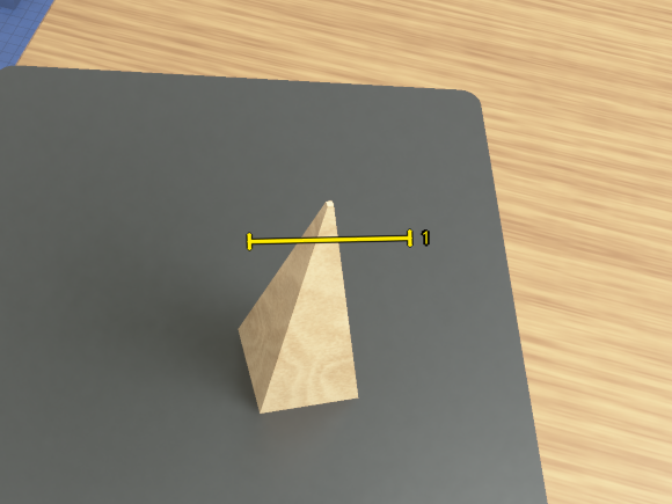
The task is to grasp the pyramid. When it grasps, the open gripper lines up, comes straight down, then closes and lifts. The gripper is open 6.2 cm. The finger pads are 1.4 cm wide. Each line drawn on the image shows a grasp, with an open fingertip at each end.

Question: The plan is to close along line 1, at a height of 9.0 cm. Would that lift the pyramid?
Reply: Yes
